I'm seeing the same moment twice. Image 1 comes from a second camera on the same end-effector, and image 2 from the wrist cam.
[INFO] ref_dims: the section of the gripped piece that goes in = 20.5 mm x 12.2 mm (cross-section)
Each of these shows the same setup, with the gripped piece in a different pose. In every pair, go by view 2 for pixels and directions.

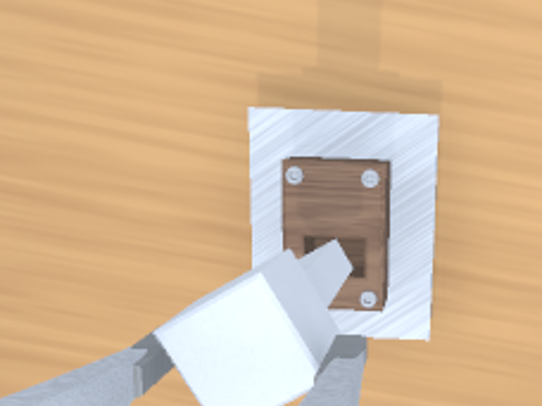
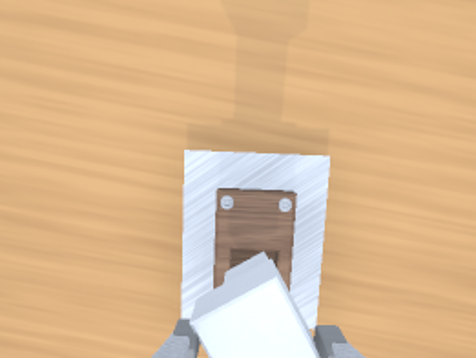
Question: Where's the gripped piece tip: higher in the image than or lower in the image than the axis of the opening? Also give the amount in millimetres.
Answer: higher, 0.3 mm

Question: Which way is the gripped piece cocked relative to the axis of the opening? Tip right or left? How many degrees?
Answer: 0°

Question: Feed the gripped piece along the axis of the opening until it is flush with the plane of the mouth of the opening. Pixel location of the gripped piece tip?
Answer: (250, 265)

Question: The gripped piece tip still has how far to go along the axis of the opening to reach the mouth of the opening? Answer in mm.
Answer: Can't tell exactly from this far: about 2 to 32 mm. A closer look would settle it.

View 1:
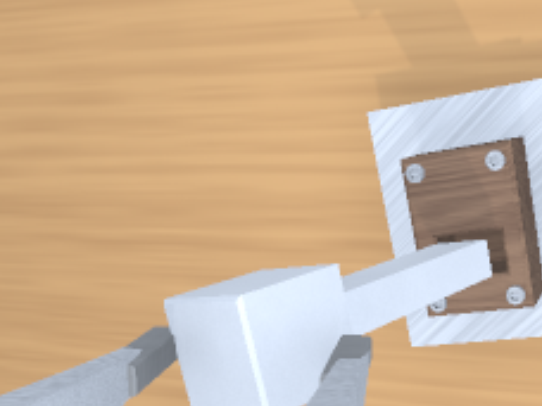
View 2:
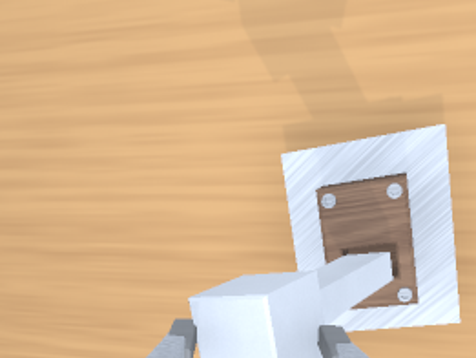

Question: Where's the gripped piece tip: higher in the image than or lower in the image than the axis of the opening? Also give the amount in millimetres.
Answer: higher, 0.6 mm

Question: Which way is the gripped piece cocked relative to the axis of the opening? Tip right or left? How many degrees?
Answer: right, 19°

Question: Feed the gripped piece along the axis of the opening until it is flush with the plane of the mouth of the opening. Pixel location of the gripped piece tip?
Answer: (370, 262)

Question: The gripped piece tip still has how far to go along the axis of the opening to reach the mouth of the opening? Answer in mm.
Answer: Can't tell exactly from this far: about 0 to 21 mm. A closer look would settle it.
